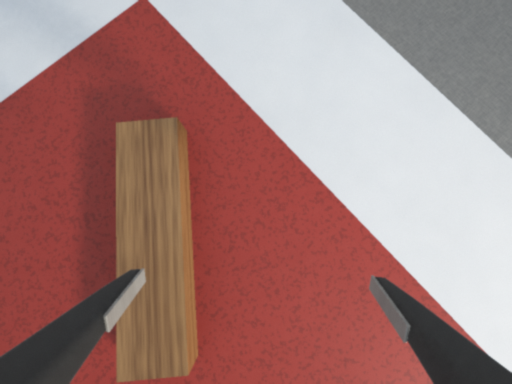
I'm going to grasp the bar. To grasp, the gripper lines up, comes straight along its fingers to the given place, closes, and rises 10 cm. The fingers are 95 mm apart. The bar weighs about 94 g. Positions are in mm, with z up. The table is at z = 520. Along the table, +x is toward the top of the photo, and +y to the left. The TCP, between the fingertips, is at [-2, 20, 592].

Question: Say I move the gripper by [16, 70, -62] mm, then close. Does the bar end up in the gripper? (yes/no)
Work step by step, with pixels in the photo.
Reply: Open fingertips: [86, 235] and [224, 239]
Their height above the table: 11 mm
Way in: clear.
The fingers overlap it by 16 mm from their tips.
Width at the pads: 42 mm
Once gripped, the pads press on it about 5° from head-on.
Weight: about 94 g
Center of mass: [156, 238]
The pads can hold that.
Answer: yes
